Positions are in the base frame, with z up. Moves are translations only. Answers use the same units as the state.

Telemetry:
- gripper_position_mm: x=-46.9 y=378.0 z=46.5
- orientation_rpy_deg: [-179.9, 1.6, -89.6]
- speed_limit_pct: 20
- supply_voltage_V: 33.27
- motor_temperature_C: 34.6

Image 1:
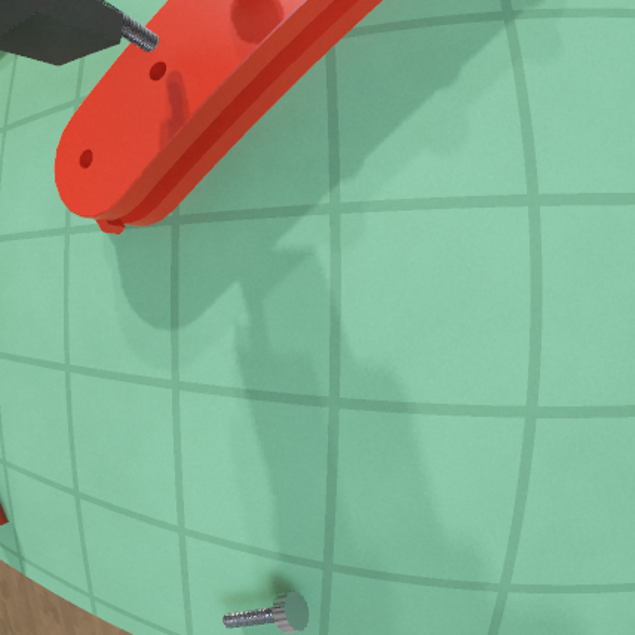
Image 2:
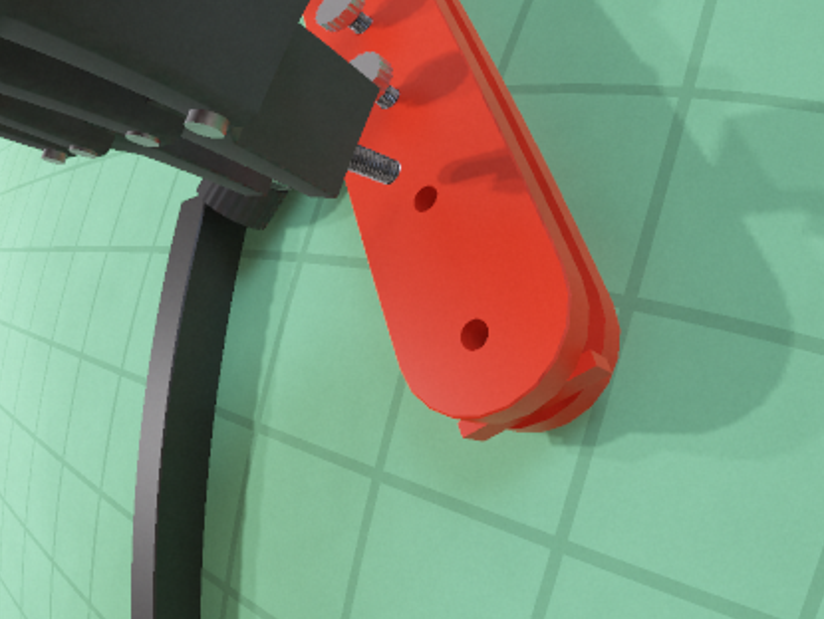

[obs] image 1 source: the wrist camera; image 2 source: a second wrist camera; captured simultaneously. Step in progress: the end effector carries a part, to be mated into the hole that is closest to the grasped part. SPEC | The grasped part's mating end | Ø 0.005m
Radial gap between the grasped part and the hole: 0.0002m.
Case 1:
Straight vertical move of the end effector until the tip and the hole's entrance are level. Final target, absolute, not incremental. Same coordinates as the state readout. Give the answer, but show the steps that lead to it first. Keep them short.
Now at x=-46.9 y=378.0 z=46.5
Move by x=0.0 y=0.0 z=-6.1
x: -46.9 + 0.0 = -46.9
y: 378.0 + 0.0 = 378.0
z: 46.5 - 6.1 = 40.4
Answer: x=-46.9 y=378.0 z=40.4
